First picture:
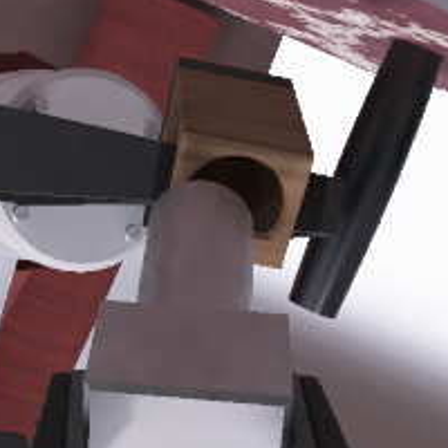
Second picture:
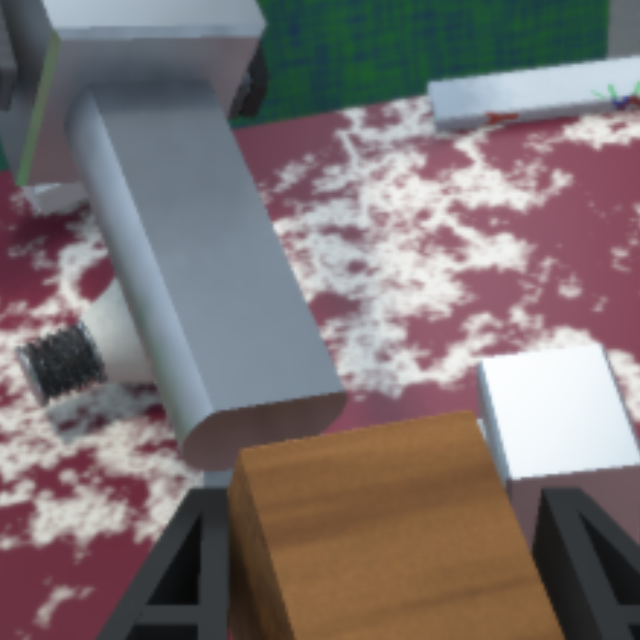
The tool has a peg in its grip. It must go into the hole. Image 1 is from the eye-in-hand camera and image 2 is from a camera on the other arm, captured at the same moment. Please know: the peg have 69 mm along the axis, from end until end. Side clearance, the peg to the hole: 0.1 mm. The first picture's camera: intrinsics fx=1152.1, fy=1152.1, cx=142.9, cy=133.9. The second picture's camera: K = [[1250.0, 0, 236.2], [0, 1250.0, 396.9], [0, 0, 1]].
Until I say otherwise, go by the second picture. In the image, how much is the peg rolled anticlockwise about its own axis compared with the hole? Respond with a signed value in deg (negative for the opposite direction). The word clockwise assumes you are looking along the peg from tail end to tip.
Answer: 9.5
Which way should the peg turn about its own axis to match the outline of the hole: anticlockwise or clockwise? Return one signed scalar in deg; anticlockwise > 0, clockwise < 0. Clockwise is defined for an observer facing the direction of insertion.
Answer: -9.5
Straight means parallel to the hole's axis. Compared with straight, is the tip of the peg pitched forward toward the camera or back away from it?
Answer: The tip is pitched back away from the camera.
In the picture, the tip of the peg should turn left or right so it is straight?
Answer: left
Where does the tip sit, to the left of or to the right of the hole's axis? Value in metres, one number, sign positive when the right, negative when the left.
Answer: -0.0054
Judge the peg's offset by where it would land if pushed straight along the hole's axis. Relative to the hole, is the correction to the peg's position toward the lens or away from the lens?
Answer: Away from the lens
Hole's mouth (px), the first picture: (233, 203)
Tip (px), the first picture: (200, 226)
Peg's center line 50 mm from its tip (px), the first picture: (188, 388)
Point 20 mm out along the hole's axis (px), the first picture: (241, 256)
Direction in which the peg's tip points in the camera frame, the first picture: [0.08, -0.42, 0.90]
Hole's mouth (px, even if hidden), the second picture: (332, 482)
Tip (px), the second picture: (264, 427)
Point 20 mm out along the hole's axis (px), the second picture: (284, 337)
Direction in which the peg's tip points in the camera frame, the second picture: [0.33, 0.84, -0.42]
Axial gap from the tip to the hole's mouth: 0.0071 m
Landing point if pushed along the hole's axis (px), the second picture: (282, 482)
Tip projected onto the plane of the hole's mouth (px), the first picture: (199, 208)
